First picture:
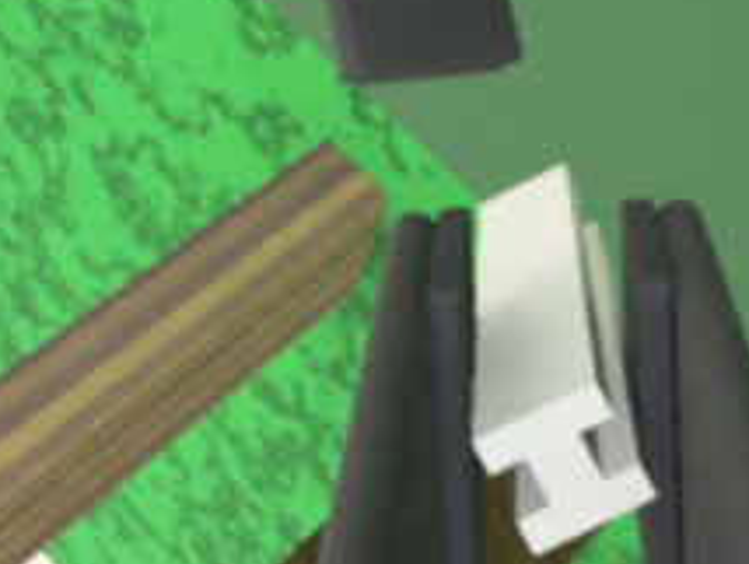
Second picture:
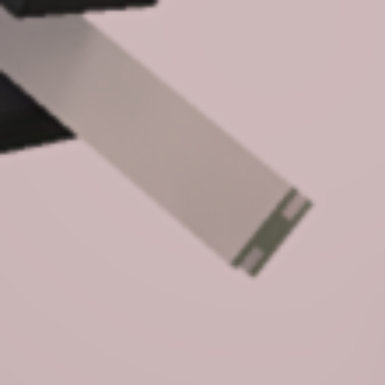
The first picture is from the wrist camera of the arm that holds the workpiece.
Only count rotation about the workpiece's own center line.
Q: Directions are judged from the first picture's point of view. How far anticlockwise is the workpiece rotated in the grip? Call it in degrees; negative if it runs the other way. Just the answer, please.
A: 25
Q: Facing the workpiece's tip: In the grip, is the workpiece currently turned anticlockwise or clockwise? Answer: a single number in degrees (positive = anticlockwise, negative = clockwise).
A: -25
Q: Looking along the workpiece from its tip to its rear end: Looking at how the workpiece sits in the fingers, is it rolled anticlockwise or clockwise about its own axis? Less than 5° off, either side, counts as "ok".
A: clockwise
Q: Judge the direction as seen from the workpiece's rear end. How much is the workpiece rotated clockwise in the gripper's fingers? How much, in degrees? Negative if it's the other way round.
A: -25
